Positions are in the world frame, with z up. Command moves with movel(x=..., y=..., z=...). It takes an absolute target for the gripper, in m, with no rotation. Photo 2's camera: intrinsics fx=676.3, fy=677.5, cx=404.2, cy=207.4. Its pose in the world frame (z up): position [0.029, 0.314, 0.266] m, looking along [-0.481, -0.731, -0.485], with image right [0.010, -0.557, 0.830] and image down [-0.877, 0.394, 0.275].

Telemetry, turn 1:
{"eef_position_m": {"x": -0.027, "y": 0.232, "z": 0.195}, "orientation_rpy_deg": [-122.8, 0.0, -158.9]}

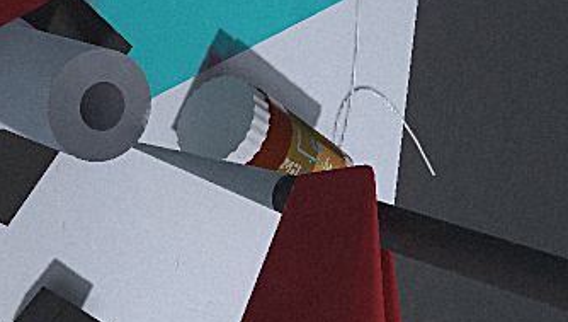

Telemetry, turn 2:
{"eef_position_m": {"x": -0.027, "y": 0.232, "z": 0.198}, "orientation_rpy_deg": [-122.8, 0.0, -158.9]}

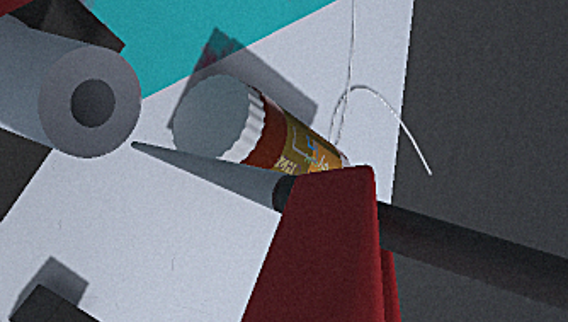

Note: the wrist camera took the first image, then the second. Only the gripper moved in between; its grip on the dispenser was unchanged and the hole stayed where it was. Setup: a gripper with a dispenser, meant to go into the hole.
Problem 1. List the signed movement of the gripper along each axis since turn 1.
{"x": 0.000, "y": 0.000, "z": 0.003}
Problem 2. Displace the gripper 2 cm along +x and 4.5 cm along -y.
movel(x=-0.007, y=0.187, z=0.198)
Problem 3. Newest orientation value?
[-122.8, 0.0, -158.9]
